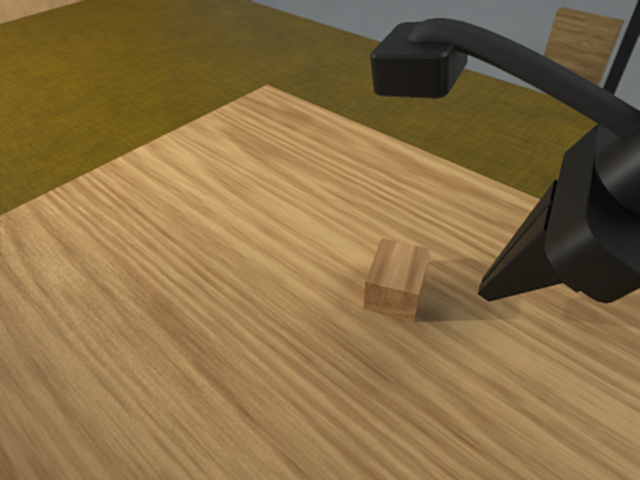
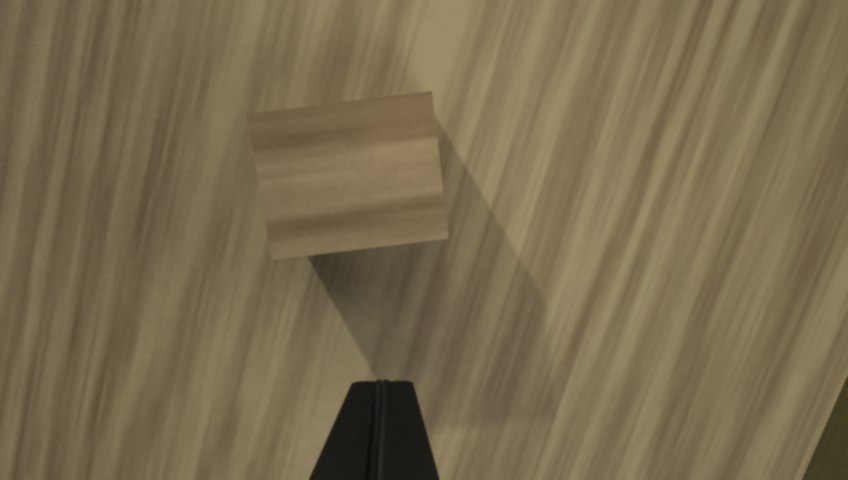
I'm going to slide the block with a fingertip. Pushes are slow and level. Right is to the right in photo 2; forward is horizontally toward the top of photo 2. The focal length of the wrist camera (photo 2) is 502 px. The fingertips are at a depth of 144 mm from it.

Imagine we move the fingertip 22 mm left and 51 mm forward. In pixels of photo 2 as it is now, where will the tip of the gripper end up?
[300, 214]

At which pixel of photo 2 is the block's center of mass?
[356, 175]

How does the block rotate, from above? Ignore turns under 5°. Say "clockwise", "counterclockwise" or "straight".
clockwise

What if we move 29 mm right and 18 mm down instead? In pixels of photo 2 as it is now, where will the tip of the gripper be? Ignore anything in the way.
[475, 363]

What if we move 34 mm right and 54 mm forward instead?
[504, 201]

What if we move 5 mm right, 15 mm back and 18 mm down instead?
[402, 409]

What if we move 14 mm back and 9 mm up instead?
[381, 451]

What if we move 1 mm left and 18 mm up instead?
[376, 424]
